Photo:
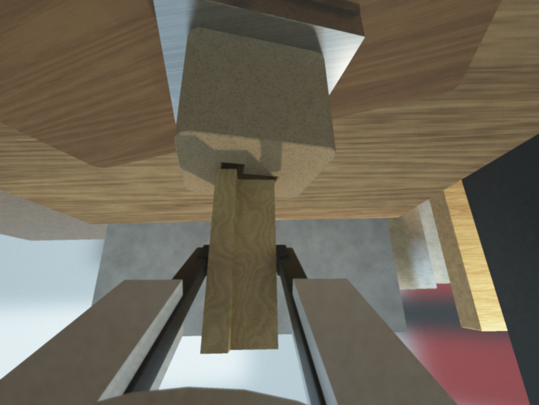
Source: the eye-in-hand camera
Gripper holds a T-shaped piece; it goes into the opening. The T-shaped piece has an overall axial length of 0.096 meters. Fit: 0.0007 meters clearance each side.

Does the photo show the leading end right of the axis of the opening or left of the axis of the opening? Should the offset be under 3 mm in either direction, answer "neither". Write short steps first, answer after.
Leading end at [246, 183], opening at [248, 178]
Gap along the axis ≈ 3.1 mm
Pushed straight in, it lands at [246, 179]
Its miss has a component of 1.7 px left
Scale that way ≈ 1.49 px/mm
Offset = 1.7 / 1.49 = 1.1 mm
=> neither
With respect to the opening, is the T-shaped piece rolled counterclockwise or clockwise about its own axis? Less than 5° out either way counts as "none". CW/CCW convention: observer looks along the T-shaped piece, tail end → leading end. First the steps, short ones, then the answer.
Across its leading end, its midline runs from [219, 183] to [273, 184]
Matched to the opening, that would run from [219, 180] to [272, 186]
So it's rolled about 10° counterclockwise
=> counterclockwise
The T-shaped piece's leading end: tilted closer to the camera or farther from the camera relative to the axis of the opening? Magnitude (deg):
5° farther
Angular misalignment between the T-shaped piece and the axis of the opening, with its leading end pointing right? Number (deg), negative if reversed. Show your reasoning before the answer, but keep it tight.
Leading end at [246, 183]
50 mm back along its center line: [244, 258]
If it were straight, that would be at [246, 259]
The difference has a component of 1.1 px left
At about 1.68 px/mm, that's 1.1 / 1.68 = 0.7 mm
Its tail end leans asin(0.7 / 50) = 1° that way, so its leading end points right
=> 1
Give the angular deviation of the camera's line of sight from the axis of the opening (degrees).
65
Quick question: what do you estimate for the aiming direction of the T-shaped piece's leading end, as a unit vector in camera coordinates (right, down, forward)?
[-0.01, -0.91, 0.42]
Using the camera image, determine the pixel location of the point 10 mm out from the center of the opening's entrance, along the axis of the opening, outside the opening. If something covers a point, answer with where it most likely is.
[248, 192]
